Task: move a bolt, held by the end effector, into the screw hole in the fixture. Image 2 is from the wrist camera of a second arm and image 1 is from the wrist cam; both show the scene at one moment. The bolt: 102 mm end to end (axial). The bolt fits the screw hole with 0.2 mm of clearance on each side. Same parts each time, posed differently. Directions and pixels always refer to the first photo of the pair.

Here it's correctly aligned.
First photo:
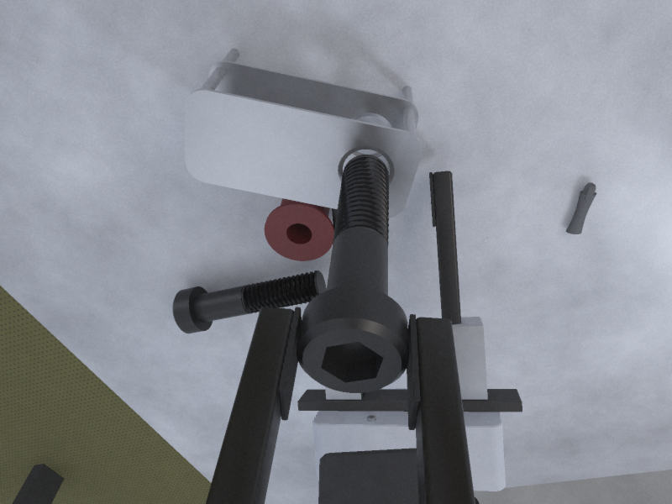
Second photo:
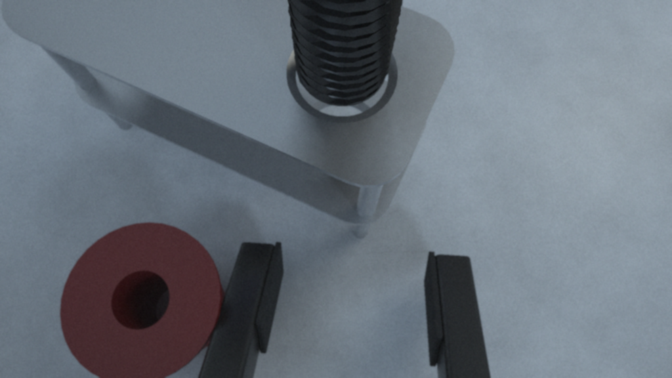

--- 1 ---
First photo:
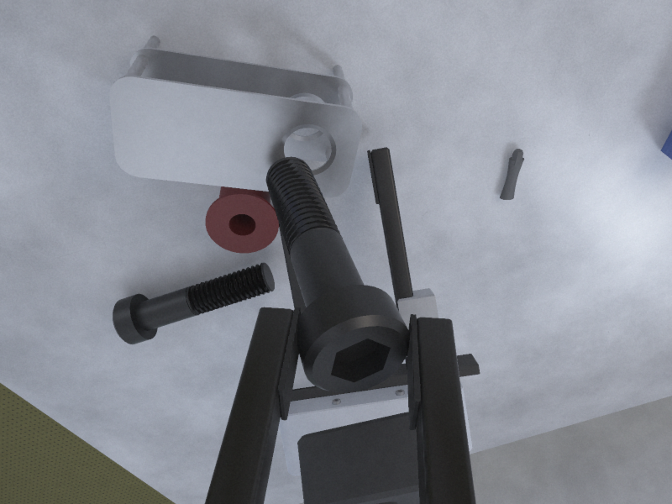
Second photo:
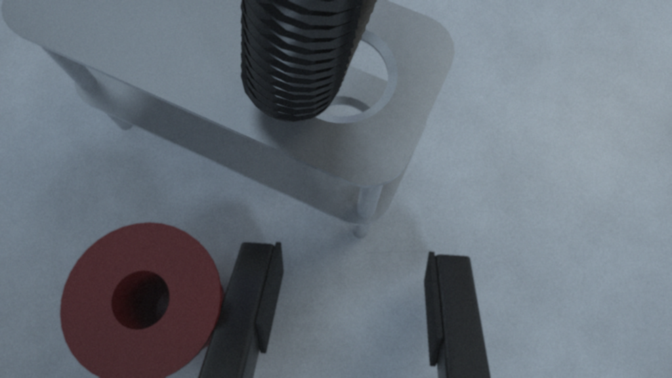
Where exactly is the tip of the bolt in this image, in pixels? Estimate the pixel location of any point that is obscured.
(288, 176)
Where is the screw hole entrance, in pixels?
(307, 151)
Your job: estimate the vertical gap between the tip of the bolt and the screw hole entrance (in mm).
6.9 mm
